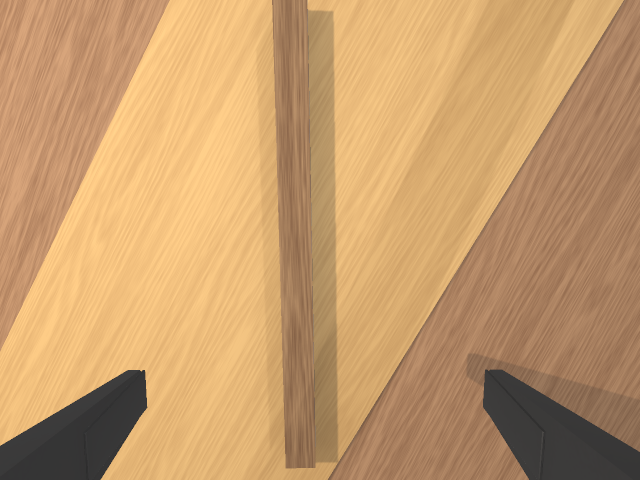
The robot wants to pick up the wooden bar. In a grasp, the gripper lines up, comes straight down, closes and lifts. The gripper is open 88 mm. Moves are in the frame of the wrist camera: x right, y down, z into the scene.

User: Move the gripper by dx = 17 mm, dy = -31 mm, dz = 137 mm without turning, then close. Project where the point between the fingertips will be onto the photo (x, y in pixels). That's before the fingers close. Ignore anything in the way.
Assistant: (347, 252)

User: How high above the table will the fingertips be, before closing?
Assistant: 8 mm

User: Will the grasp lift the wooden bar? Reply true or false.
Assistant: true

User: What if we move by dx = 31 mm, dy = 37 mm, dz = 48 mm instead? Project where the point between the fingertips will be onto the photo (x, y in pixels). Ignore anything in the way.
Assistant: (398, 439)

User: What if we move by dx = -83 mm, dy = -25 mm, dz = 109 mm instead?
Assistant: (163, 265)

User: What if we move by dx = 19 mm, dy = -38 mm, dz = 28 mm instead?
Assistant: (372, 242)

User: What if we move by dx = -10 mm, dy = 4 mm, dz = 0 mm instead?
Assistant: (275, 402)

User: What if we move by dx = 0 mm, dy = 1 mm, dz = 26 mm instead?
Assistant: (316, 361)

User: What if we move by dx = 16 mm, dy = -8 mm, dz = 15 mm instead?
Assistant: (370, 343)

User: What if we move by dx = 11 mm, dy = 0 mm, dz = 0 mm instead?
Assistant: (357, 388)

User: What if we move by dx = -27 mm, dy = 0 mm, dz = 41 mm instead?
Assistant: (243, 346)
